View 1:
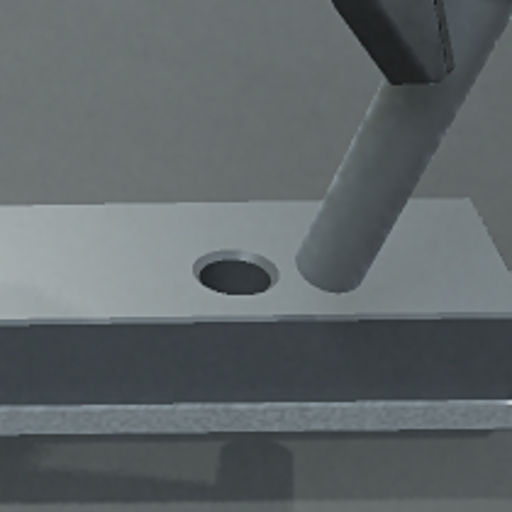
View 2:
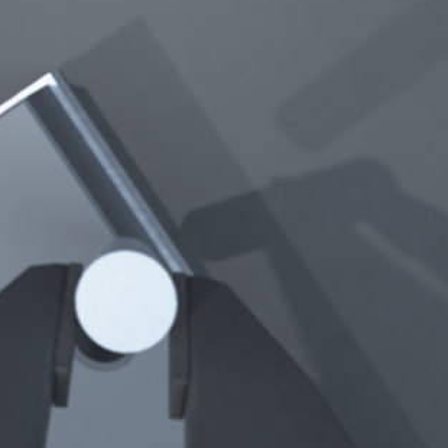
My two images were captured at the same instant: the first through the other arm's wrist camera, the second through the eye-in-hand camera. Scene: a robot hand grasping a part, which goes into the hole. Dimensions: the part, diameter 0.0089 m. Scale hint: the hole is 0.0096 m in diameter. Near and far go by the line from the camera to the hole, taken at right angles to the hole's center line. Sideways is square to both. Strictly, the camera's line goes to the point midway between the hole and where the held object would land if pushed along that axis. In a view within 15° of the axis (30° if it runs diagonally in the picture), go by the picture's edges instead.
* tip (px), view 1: (329, 265)
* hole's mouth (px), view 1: (235, 272)
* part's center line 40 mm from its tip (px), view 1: (461, 19)
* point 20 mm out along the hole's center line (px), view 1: (254, 138)
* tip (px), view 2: (125, 269)
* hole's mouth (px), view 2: (101, 336)
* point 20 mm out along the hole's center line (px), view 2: (71, 398)
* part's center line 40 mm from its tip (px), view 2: (125, 295)
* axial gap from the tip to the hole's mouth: 8.5 mm
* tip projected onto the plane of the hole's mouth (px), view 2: (135, 249)
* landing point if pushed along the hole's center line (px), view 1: (319, 321)
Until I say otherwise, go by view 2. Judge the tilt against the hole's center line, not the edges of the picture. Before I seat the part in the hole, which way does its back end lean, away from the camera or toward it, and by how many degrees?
Toward the camera, by 19 degrees.
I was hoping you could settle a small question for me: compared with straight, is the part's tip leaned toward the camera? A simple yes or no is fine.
No
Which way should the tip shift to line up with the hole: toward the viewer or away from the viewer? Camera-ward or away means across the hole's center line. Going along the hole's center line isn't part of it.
away
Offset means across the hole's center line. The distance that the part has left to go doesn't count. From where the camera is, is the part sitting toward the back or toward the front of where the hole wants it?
front
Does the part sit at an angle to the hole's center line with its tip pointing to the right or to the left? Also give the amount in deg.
left, 2°
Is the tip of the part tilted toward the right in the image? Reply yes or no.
no
